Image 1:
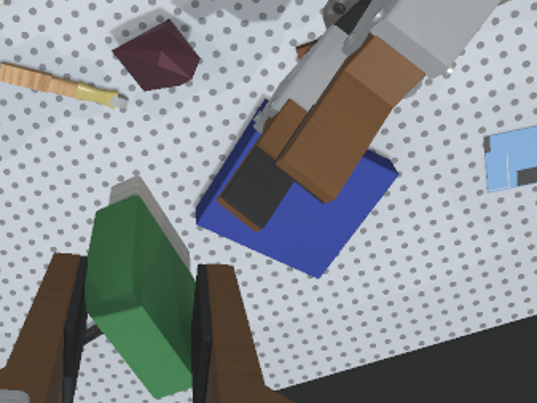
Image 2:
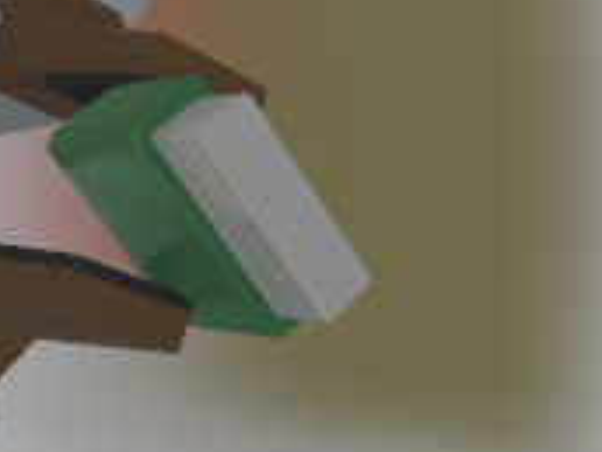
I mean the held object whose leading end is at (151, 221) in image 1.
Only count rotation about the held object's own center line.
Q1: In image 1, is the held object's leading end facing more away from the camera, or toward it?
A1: away

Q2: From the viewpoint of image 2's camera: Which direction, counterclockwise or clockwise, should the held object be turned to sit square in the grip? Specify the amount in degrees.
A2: 32° counterclockwise
